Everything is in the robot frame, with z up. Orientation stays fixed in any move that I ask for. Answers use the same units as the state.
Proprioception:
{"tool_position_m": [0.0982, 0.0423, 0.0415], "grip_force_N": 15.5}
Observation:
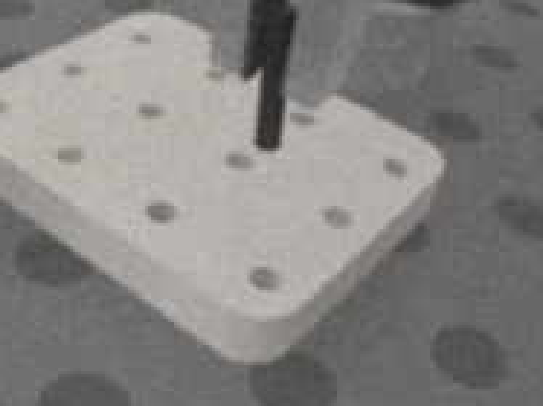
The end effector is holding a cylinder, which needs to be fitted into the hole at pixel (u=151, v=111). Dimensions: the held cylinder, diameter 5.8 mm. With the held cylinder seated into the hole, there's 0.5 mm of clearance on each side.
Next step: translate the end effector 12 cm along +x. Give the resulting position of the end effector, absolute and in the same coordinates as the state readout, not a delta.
[0.2182, 0.0423, 0.0415]
